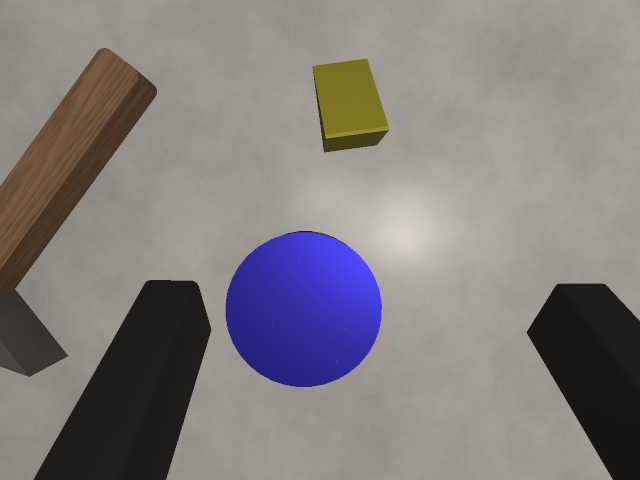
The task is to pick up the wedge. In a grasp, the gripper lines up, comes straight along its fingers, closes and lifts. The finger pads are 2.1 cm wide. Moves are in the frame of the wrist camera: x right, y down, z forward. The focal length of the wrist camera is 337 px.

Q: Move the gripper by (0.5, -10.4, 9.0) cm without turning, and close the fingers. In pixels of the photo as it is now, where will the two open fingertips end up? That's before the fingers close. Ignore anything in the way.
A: (272, 76) and (437, 79)

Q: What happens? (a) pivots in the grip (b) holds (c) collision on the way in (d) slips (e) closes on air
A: e

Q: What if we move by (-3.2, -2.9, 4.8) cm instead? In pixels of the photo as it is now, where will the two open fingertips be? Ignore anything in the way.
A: (168, 211) and (384, 214)

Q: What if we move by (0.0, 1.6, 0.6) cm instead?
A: (213, 357) and (524, 359)

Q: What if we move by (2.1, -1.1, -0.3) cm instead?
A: (286, 265) and (628, 268)
